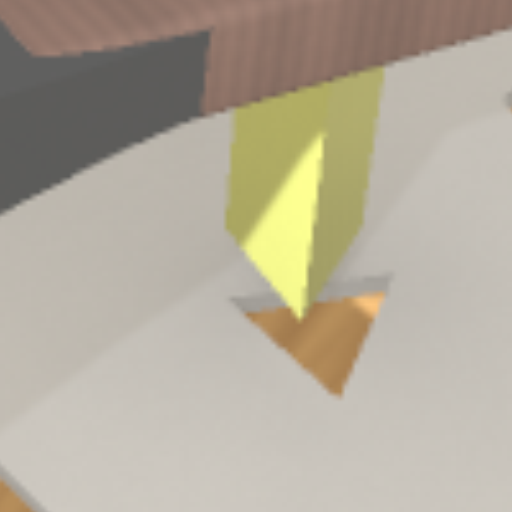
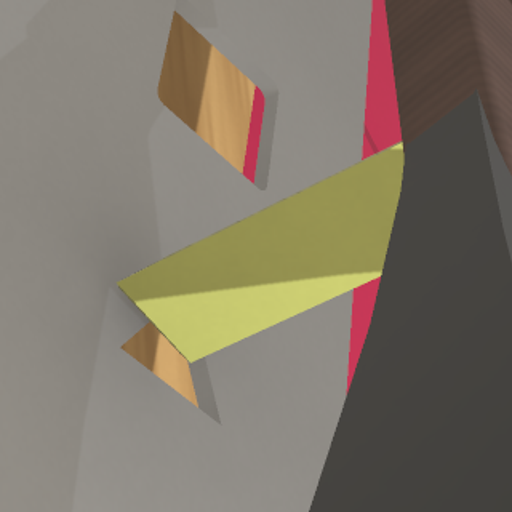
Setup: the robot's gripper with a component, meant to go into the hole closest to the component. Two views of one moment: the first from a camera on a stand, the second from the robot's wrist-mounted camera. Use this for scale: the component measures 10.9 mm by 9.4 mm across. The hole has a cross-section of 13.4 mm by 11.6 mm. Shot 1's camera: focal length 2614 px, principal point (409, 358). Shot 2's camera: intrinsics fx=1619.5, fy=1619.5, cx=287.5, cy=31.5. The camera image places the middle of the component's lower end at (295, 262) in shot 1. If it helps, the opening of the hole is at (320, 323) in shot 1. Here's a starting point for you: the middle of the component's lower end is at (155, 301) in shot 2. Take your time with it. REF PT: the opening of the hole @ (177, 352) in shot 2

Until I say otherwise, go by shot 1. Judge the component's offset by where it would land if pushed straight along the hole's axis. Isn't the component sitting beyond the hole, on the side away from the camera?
Yes
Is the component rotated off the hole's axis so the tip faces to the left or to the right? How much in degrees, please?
5.6 degrees left
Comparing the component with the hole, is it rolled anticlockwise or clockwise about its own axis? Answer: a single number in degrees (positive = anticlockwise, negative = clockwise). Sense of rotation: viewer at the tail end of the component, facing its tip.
-6.5
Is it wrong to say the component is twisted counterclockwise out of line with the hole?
Yes
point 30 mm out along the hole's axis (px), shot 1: (312, 44)
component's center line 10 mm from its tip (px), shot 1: (305, 178)
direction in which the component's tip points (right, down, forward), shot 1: [-0.11, 0.61, 0.79]
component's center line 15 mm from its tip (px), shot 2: (290, 236)
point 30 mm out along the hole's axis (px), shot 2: (443, 221)
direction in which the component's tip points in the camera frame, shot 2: [-0.82, 0.44, 0.38]
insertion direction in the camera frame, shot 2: [-0.76, 0.45, 0.46]
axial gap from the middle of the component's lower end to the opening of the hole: 1.5 mm
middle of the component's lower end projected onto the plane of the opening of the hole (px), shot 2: (143, 308)
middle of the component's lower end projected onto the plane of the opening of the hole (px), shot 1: (296, 275)
